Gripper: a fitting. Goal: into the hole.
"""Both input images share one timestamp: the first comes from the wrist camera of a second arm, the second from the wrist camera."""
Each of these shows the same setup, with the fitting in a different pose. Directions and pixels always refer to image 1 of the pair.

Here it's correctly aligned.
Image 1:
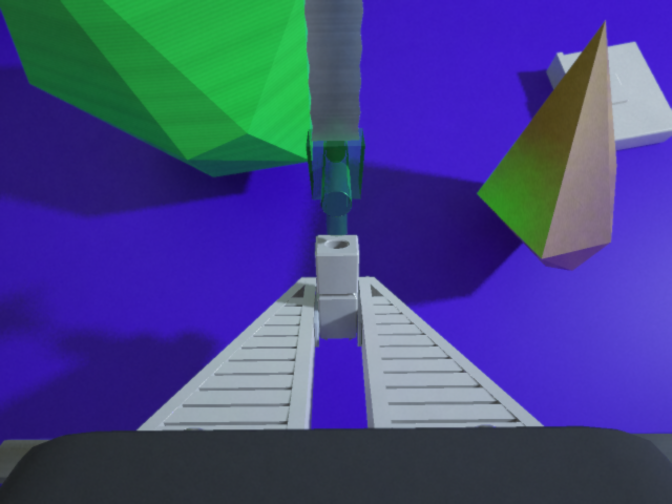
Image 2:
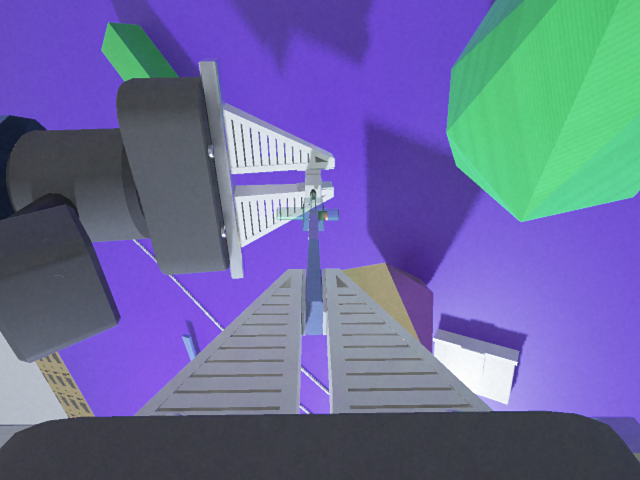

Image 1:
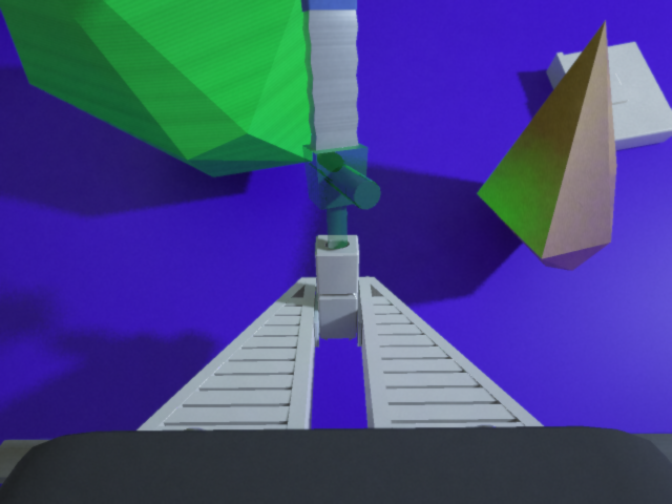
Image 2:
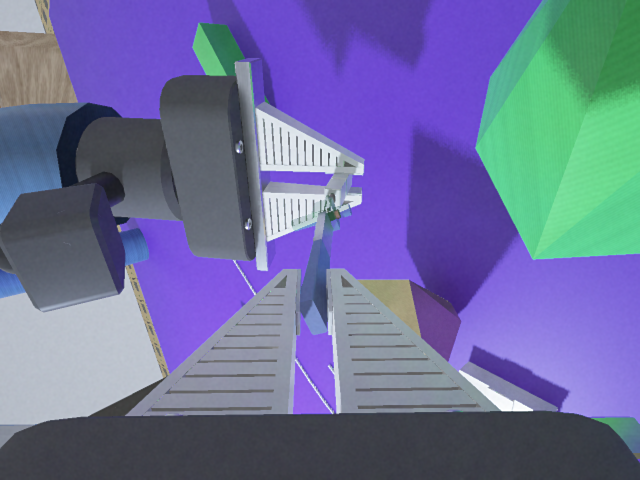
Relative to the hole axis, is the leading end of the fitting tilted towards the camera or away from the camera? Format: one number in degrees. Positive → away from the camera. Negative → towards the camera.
-10.6

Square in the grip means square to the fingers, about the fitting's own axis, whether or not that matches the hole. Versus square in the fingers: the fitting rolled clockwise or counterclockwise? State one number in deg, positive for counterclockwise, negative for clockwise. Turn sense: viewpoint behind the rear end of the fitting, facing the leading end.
21.0

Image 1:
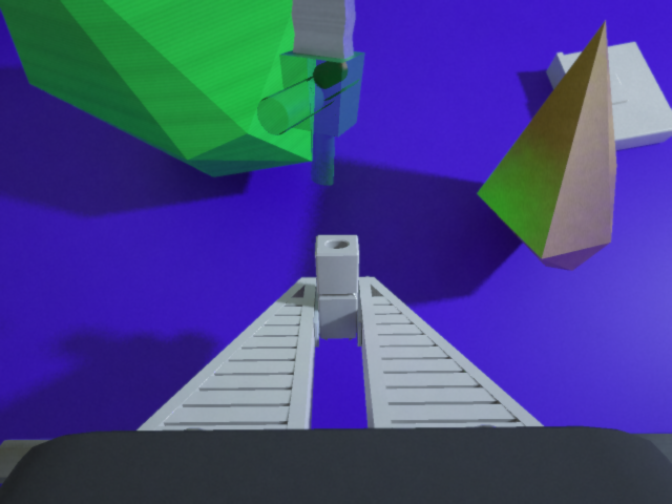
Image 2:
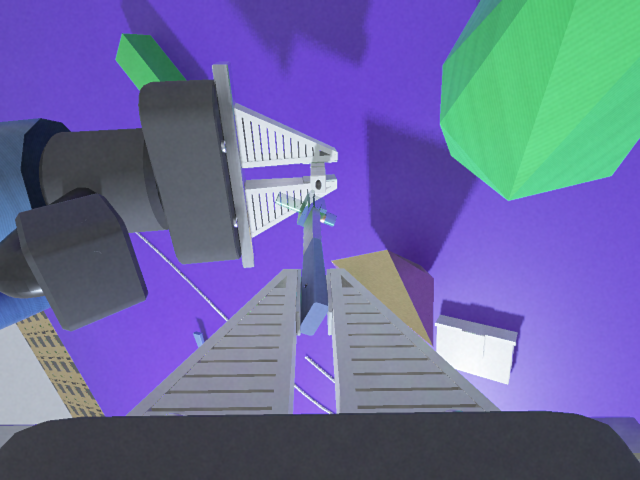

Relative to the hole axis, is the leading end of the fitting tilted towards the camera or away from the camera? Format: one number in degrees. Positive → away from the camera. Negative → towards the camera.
-0.5

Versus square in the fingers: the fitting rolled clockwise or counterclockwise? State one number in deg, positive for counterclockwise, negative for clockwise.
-24.4

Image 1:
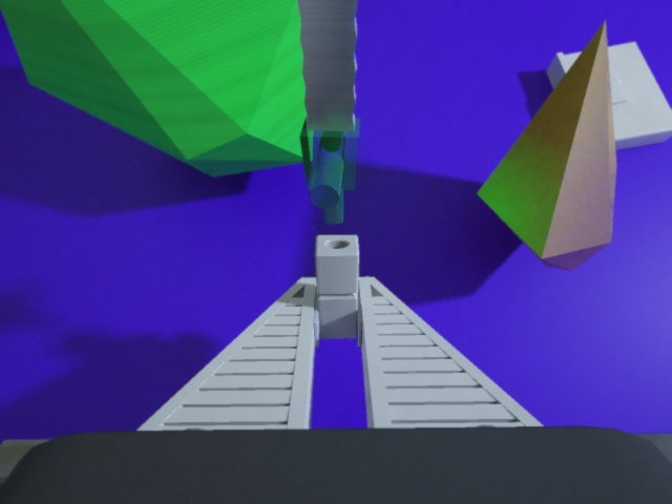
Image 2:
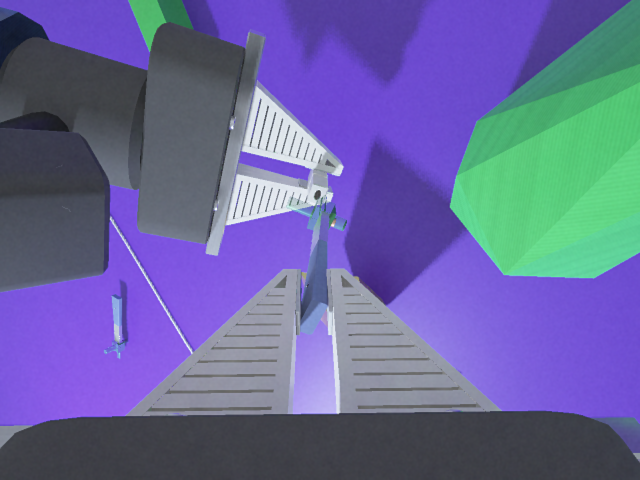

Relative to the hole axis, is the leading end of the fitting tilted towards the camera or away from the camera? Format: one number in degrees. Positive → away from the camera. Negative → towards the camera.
4.0

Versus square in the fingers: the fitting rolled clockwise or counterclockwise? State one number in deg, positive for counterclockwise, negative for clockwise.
-22.5

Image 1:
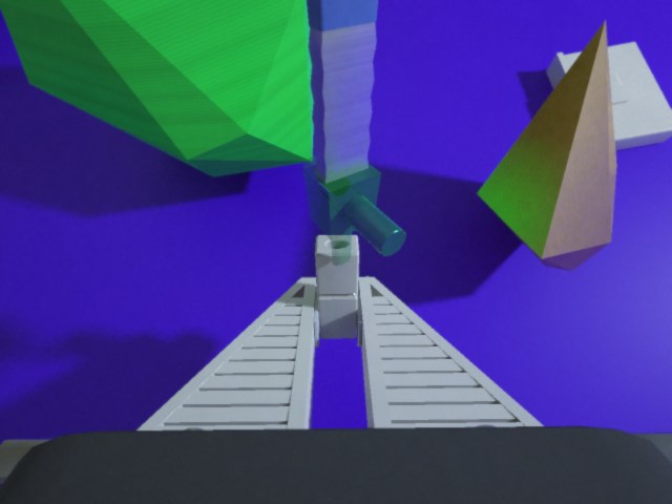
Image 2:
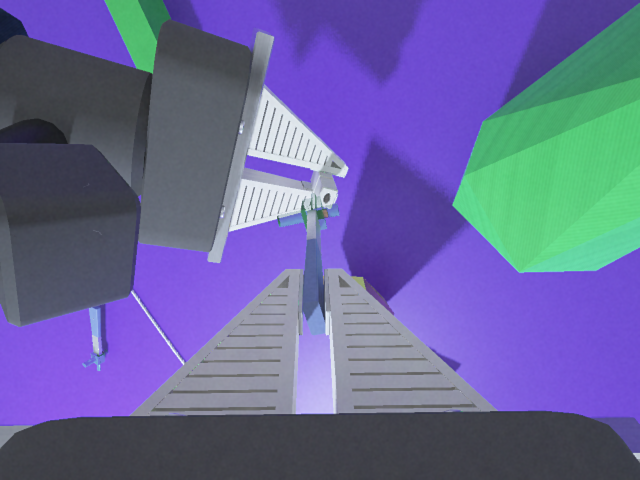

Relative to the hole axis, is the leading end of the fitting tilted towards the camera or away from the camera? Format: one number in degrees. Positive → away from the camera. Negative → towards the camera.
5.7

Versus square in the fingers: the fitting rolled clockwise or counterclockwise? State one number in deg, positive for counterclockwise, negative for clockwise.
13.4
